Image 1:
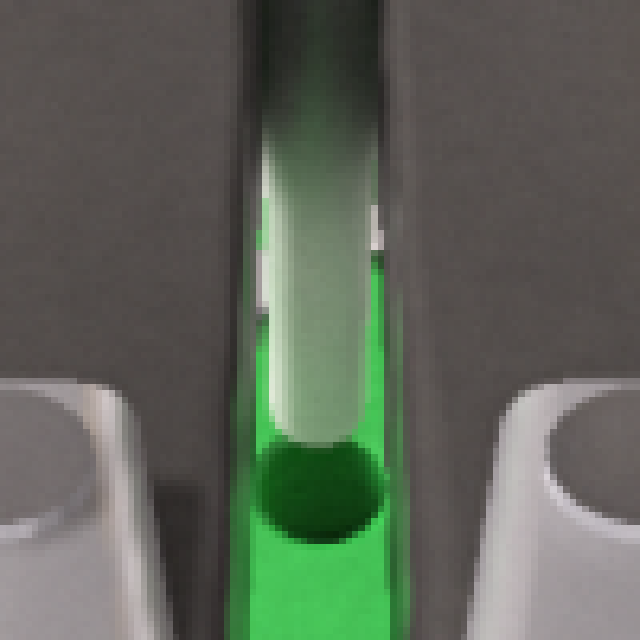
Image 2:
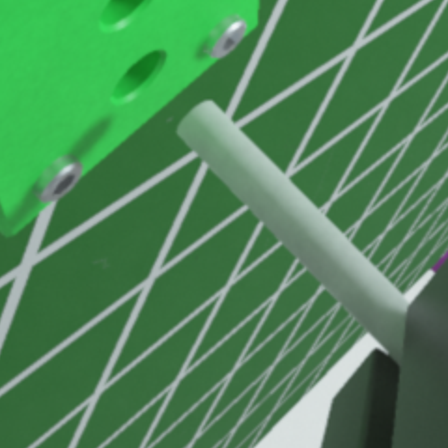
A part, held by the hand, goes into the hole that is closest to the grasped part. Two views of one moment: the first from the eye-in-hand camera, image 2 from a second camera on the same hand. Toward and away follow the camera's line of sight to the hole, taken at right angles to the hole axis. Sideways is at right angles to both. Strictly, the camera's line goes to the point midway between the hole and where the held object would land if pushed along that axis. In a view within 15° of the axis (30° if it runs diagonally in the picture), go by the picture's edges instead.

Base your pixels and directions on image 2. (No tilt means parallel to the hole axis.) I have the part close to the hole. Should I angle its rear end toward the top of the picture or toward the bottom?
Top
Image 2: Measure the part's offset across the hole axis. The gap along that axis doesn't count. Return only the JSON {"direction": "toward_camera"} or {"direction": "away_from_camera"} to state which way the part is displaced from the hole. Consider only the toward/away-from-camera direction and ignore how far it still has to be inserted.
{"direction": "away_from_camera"}
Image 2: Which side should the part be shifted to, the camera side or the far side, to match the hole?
The camera side, 1 mm.
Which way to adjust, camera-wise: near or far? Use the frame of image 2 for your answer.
Near.
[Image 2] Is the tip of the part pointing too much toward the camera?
No
